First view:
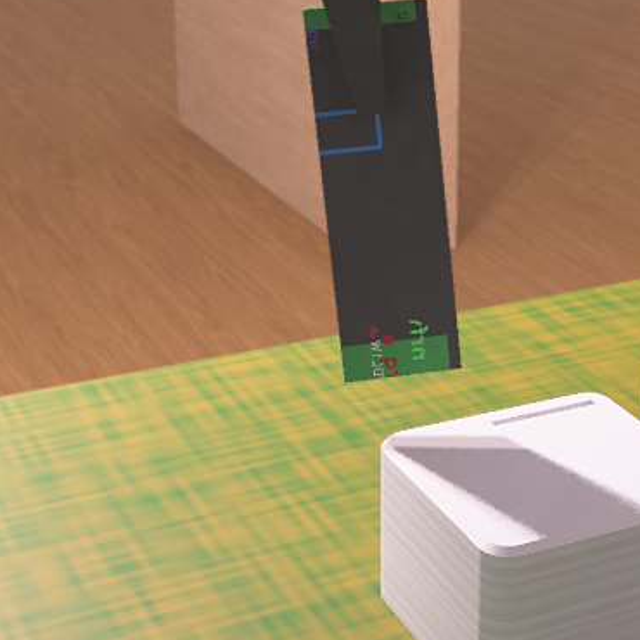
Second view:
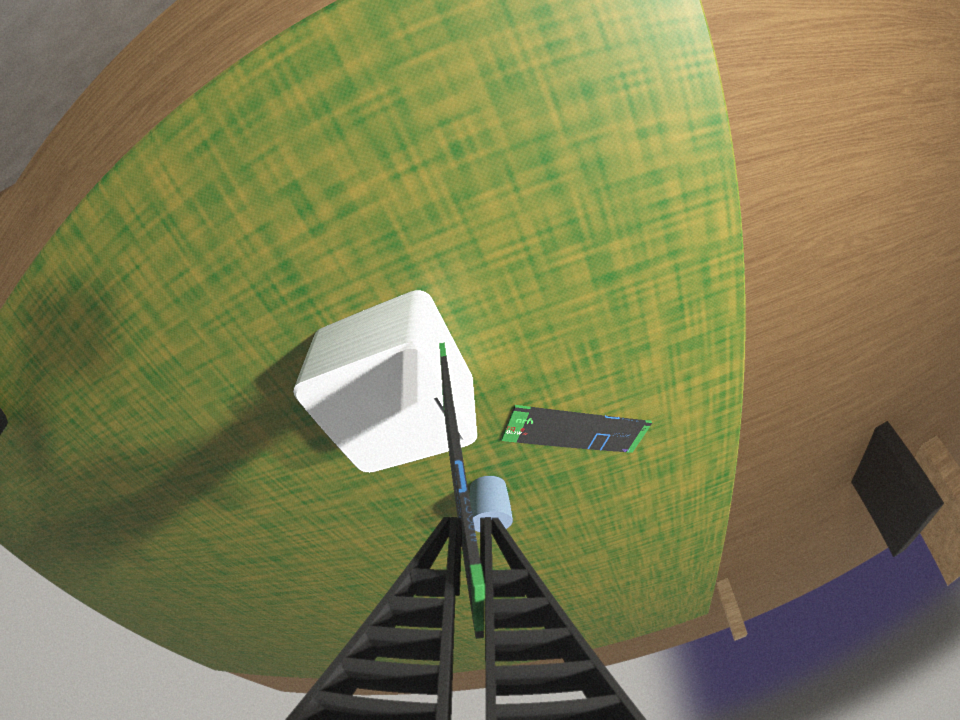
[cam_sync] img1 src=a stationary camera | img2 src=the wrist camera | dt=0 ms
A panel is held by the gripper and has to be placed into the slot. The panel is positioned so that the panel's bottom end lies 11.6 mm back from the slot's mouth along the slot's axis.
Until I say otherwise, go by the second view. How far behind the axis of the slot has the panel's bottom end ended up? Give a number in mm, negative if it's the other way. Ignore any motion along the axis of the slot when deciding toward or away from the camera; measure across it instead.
-34.8
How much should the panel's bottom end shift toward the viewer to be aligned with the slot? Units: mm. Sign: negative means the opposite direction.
-34.8
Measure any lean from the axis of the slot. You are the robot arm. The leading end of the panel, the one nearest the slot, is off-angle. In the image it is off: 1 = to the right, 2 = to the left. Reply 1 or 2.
2
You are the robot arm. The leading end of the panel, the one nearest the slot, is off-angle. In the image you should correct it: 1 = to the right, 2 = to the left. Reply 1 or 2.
1
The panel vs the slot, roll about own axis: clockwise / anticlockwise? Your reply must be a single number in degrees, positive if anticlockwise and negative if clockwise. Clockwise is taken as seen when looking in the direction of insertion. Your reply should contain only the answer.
-21
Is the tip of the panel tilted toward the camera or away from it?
away
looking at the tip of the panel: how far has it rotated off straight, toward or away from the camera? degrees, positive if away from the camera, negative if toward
+6°
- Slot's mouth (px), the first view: [544, 412]
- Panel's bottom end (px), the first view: [403, 374]
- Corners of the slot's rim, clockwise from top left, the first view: [490, 421], [591, 399], [596, 403], [495, 425]
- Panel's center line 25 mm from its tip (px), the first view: [393, 275]
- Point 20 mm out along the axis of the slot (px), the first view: [546, 337]
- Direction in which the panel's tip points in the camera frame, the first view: [0.07, 0.97, 0.24]
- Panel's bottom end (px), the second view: [443, 376]
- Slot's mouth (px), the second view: [448, 420]
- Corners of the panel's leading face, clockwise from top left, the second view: [438, 342], [444, 341], [448, 406], [443, 407]
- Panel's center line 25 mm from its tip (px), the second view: [449, 421]
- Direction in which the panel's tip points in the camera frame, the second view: [-0.14, -0.53, 0.83]
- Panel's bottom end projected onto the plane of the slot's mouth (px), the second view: [443, 356]
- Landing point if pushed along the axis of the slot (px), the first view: [403, 418]
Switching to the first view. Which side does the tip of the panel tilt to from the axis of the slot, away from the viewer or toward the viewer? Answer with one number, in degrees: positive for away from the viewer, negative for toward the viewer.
-4
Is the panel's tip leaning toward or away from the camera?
It's leaning toward the camera.
